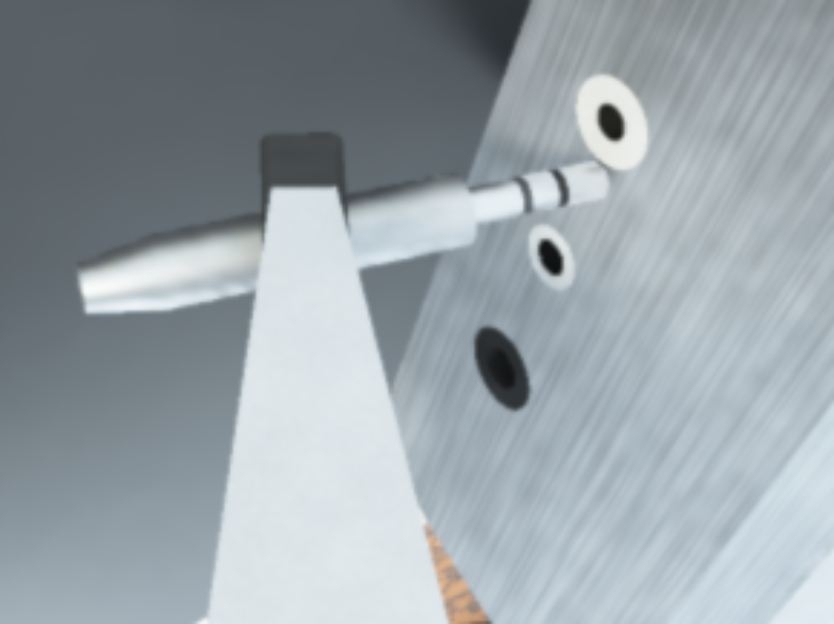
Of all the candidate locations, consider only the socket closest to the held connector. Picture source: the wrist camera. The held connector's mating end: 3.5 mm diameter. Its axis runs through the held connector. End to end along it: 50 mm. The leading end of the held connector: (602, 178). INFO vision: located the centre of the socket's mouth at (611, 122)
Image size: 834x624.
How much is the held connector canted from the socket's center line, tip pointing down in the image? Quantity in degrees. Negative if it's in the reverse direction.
5

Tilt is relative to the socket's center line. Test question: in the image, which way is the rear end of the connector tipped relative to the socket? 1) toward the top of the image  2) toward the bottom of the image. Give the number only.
1

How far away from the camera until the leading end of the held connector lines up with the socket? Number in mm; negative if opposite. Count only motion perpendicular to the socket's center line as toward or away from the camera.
-3.5

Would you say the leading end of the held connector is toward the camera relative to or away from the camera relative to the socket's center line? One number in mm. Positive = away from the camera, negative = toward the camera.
3.5

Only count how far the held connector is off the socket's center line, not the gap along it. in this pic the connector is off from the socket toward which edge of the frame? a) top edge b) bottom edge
b

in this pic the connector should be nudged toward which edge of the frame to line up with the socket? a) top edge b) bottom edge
a

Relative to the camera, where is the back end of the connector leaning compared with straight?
Away from the camera

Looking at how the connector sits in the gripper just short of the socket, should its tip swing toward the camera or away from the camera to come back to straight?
Its tip should swing 12° away from the camera.

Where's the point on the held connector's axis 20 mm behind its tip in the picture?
(398, 221)

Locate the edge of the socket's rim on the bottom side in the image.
(618, 141)

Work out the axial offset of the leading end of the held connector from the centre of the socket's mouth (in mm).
0.4 mm

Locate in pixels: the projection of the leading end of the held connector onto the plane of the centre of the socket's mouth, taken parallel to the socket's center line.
(605, 177)
